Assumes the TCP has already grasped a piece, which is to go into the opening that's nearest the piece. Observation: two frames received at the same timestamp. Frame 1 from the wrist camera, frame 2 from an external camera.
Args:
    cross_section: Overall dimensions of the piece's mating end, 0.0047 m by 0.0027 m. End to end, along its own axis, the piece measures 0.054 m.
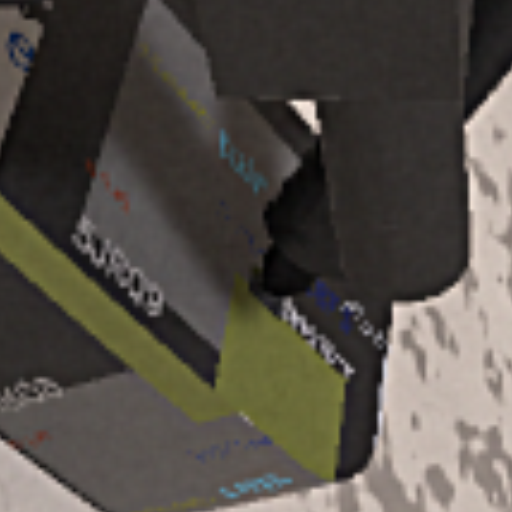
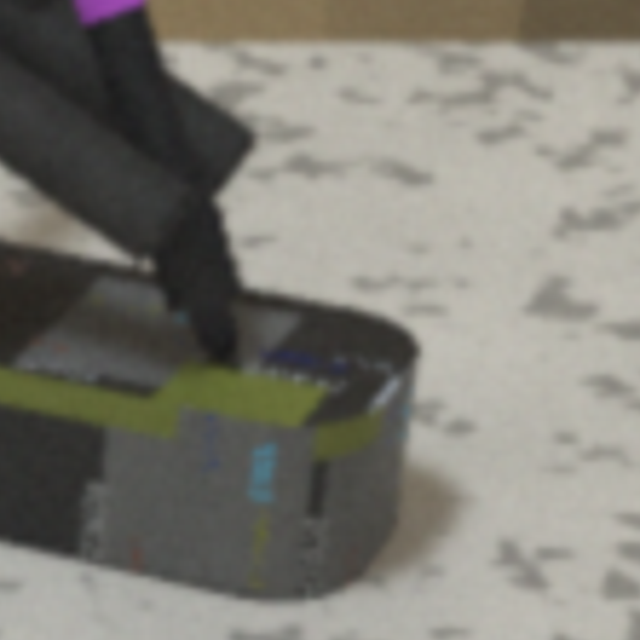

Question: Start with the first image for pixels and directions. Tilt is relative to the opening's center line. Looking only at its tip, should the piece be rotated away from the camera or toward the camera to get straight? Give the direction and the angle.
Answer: Toward the camera, 14°
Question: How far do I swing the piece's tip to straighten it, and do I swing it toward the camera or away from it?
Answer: 14°, toward the camera
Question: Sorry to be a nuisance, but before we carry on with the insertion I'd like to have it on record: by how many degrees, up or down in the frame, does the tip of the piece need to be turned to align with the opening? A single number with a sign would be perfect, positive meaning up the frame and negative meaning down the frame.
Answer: +25°
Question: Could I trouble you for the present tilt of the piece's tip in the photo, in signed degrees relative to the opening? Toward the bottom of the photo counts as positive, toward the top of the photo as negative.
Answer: +25°
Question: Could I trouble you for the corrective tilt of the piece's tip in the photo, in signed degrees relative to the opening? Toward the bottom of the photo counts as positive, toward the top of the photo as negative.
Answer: -25°
